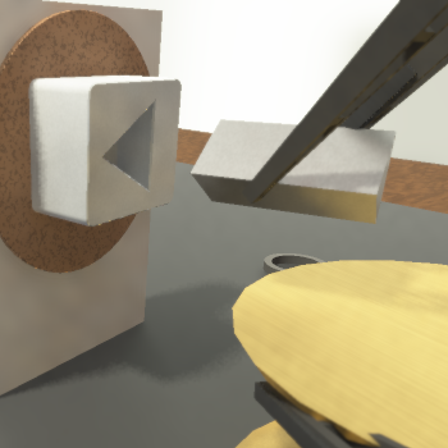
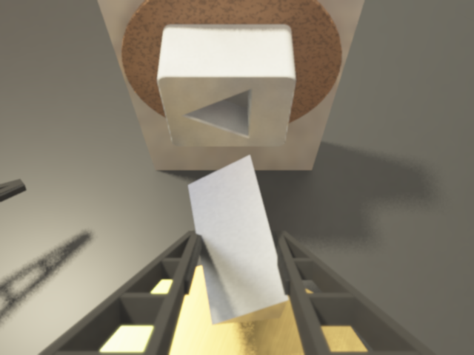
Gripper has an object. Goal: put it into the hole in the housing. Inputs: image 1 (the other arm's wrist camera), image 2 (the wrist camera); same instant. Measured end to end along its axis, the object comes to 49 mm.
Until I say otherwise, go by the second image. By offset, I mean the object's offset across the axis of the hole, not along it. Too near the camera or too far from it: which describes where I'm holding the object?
Too far from it.

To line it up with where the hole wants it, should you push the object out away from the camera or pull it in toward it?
Pull in

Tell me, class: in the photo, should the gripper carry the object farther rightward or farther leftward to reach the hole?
It should carry it farther leftward.

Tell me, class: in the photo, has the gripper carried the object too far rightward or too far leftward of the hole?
It has carried it too far rightward.

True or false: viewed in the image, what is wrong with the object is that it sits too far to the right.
True

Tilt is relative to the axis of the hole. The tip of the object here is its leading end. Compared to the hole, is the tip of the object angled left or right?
Left.

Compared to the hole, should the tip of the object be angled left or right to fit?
Right.
